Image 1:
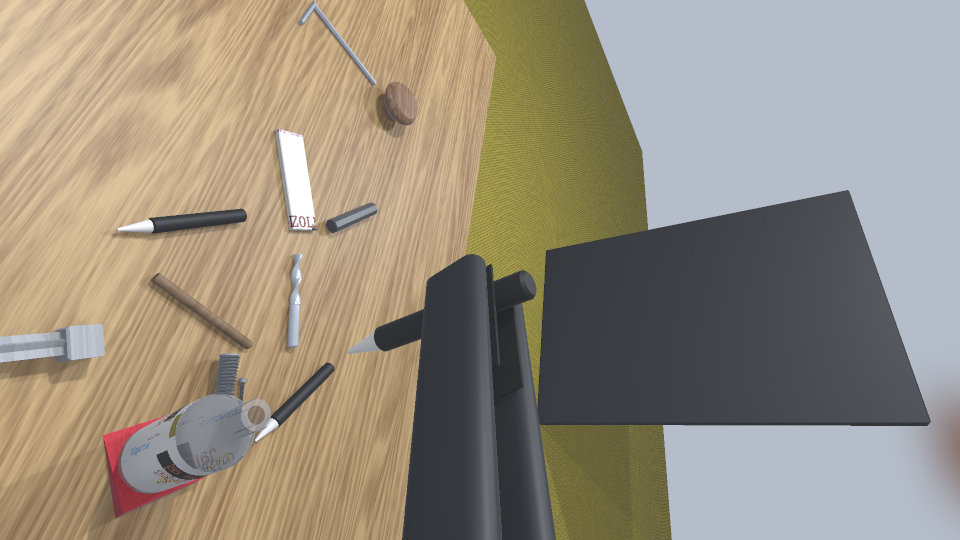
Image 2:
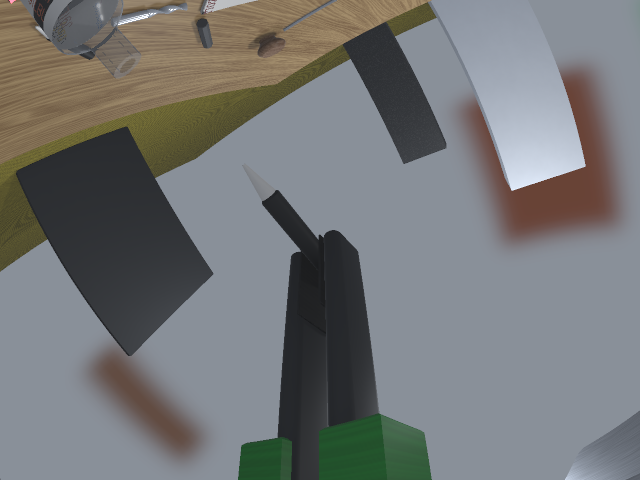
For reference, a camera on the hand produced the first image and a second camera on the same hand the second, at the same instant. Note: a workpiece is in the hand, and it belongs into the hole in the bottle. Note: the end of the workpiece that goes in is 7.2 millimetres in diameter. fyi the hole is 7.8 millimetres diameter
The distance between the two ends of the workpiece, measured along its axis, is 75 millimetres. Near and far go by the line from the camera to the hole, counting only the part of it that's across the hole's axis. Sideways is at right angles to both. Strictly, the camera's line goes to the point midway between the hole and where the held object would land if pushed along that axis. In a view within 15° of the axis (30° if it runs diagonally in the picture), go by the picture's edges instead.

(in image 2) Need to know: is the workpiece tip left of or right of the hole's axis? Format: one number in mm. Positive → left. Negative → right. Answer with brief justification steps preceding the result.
Tip at (243, 164), hole at (127, 65)
Gap along the axis ≈ 63.2 mm
Pushed straight in, it lands at (143, 54)
Its miss has a component of 19.1 px right
Scale that way ≈ 2.56 px/mm
Offset = 19.1 / 2.56 = 7.5 mm
Final answer: -7.5
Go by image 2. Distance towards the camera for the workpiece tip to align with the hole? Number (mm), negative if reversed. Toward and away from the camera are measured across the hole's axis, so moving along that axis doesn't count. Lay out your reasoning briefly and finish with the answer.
Image 2: tip at (243, 164), hole at (127, 65)
Image 1: tip at (348, 351), hole at (256, 414)
Let g be the gap along the axis, d the offset away from image 2's camera, and s the offset to the right in image 2
s ≈ 7.4 mm
In image 2 it looks 58.5 mm out along the axis: 0.91 g + 0.41 d - 0.01 s = 58.5
In image 1 it looks 34.4 mm out along the axis: 0.54 g + 0.82 d - 0.21 s = 34.4
Solving: g = 63.4 mm, d = 2.1 mm
Final answer: +2.1
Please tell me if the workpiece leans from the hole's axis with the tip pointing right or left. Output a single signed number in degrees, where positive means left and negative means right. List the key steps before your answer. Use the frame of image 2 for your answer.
Tip at (243, 164)
30 mm back along its center line: (289, 220)
If it were straight, that would be at (292, 217)
The difference has a component of 4.1 px left
At about 2.4 px/mm, that's 4.1 / 2.4 = 1.7 mm
Its tail end leans asin(1.7 / 30) = 3° that way, so its tip points right
Final answer: -3
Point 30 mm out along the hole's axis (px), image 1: (299, 396)
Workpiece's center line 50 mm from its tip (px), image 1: (460, 309)
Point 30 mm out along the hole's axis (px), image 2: (173, 116)
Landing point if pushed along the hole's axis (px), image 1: (250, 397)
